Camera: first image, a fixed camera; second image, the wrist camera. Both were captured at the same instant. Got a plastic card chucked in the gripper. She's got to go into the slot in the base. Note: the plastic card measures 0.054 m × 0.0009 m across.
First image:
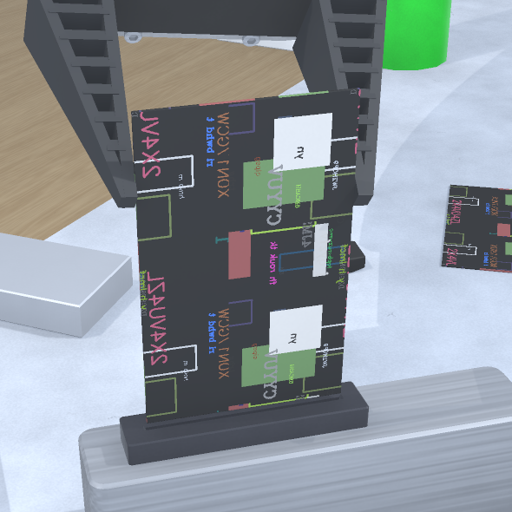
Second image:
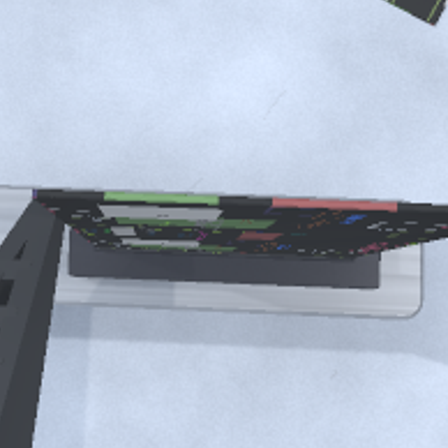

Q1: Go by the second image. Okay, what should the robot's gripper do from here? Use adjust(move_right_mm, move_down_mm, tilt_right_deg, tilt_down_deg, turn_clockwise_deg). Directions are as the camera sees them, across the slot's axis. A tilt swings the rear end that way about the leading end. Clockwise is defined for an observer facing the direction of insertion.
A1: adjust(0.1, 0.0, 0, 0, 0)
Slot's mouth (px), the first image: (244, 411)
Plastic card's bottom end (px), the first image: (245, 407)
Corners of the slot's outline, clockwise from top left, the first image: (148, 425), (335, 395), (337, 398), (149, 428)
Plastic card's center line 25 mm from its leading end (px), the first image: (245, 328)
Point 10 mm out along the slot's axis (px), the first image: (244, 380)
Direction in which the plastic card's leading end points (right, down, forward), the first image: [0.03, 0.86, 0.51]
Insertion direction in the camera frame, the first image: [0.03, 0.86, 0.50]
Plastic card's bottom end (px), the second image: (223, 250)
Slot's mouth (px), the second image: (223, 251)
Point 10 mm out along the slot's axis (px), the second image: (227, 248)
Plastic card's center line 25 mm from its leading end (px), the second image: (234, 242)
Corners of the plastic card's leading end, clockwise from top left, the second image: (103, 243), (345, 253), (345, 257), (103, 247)
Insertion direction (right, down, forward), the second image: [0.04, 0.12, 0.99]
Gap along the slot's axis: 0.1 cm
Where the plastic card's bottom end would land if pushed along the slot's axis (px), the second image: (222, 251)
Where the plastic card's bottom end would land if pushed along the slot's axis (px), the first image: (245, 411)
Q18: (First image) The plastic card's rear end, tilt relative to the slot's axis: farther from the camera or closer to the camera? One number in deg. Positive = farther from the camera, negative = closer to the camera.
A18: -0.3
